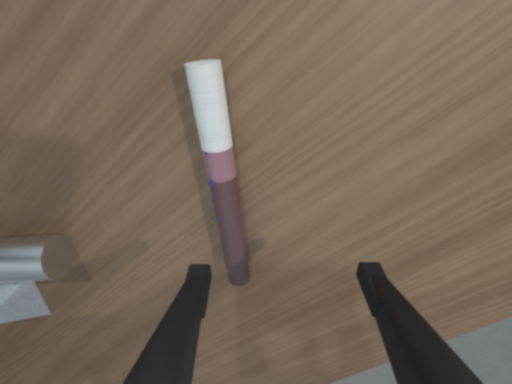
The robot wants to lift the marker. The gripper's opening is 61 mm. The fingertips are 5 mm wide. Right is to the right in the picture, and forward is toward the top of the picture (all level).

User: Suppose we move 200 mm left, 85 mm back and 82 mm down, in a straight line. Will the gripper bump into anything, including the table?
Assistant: Yes.

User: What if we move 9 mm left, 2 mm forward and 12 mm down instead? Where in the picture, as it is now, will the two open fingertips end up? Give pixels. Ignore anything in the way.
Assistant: (194, 247) and (329, 245)
